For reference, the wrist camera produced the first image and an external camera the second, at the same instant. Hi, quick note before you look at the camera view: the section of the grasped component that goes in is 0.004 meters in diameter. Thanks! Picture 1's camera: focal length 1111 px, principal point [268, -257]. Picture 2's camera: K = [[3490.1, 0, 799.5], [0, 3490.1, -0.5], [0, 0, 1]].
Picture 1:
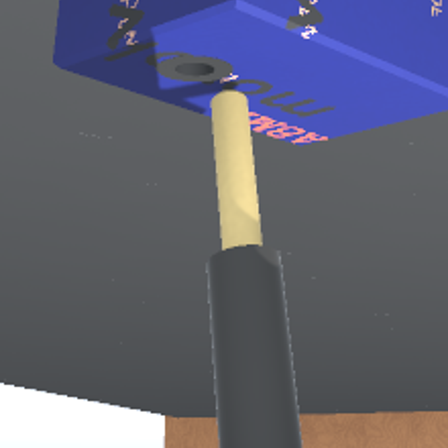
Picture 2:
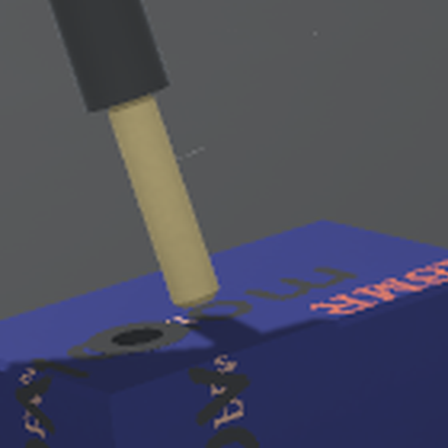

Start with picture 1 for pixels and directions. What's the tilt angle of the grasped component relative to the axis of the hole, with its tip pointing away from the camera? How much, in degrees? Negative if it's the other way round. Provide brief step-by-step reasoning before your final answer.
If it were straight, the grasped component would be seen about 73° from end-on
It's seen about 60° from end-on
Its tail end leans 73 - 60 = 13° nearer to the camera, so its tip points further from the camera
Answer: +13

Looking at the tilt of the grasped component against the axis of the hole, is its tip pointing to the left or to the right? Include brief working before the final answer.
Tip at [228, 96]
30 mm back along its center line: [255, 395]
If it were straight, that would be at [221, 412]
The difference has a component of 31.7 px to the right
At about 10.79 px/mm, that's 31.7 / 10.79 = 2.9 mm
Its tail end leans asin(2.9 / 30) = 6° that way, so its tip points to the left
Answer: left

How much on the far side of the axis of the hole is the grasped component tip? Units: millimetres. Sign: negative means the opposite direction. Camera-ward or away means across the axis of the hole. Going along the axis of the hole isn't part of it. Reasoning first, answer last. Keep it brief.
Picture 1: tip at [228, 96], hole at [194, 68]
Picture 2: tip at [198, 302], hole at [137, 337]
Let g be the gap along the axis, d the offset away from picture 1's camera, and s the offset to the right in picture 1
s ≈ 3.8 mm
In picture 1 it looks 2.8 mm out along the axis: 0.95 g + 0.32 d - 0.01 s = 2.8
In picture 2 it looks 5.3 mm across the axis (right is positive): 0.98 d + 0.22 s = 5.3
Solving: g = 1.5 mm, d = 4.6 mm
Answer: +4.6

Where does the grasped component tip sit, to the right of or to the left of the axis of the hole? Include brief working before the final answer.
Tip at [228, 96], hole at [194, 68]
Gap along the axis ≈ 1.4 mm
Pushed straight in, it lands at [228, 83]
Its miss has a component of 34.4 px to the right
Scale that way ≈ 9.15 px/mm
Offset = 34.4 / 9.15 = 3.8 mm
Answer: right
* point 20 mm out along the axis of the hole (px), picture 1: [187, 271]
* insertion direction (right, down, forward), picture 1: [0.00, -0.82, 0.57]
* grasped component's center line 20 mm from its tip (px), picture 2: [120, 75]
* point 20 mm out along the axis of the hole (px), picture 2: [107, 102]
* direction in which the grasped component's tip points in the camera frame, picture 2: [0.30, 0.95, 0.11]
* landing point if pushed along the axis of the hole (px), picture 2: [200, 319]

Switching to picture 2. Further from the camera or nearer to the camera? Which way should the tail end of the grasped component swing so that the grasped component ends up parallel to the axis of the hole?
nearer

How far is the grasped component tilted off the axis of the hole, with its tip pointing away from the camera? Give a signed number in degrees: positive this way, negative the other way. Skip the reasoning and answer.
-8
